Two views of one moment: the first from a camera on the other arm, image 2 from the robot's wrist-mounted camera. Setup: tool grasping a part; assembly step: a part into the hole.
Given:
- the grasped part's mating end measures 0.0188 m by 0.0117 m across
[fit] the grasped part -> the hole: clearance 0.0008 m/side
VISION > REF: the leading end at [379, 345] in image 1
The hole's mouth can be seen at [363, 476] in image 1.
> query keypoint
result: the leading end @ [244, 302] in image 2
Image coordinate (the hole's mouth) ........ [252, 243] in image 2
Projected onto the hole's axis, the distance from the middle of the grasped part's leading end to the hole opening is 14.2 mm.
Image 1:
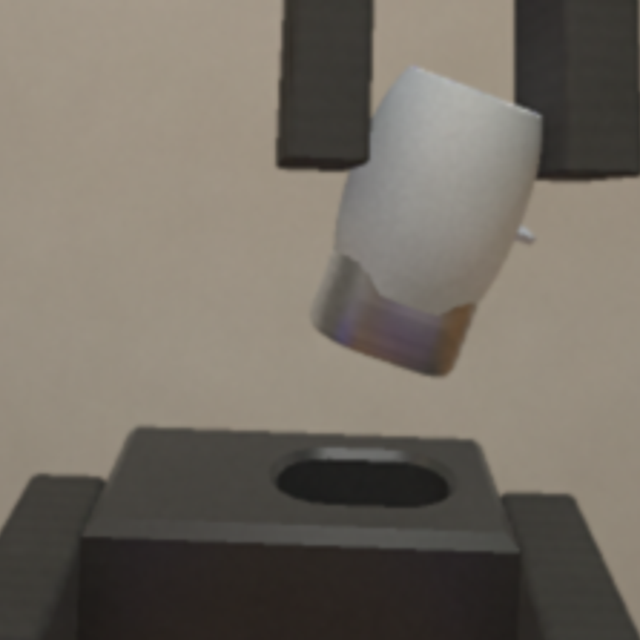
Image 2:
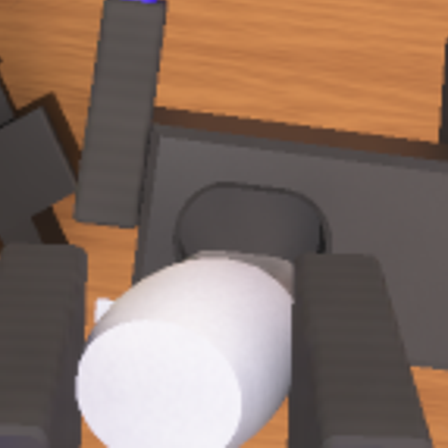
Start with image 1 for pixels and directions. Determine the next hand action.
Swing the part's tail end 19° to the left, pivoting on its leading end. Turn it 6° clockwise, as seen from its tail end. Shift the part 1.3 mm to the left and 3.4 mm toward the viewer. Then slide it straight in.
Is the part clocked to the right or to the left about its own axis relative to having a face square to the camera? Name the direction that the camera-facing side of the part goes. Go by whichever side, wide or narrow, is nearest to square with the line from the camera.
Right
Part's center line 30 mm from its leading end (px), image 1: [467, 111]
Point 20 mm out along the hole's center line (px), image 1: [369, 303]
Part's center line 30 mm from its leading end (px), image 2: [165, 384]
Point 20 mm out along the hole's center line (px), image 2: [263, 291]
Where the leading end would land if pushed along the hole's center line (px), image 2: [239, 267]
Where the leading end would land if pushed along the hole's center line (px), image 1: [374, 464]
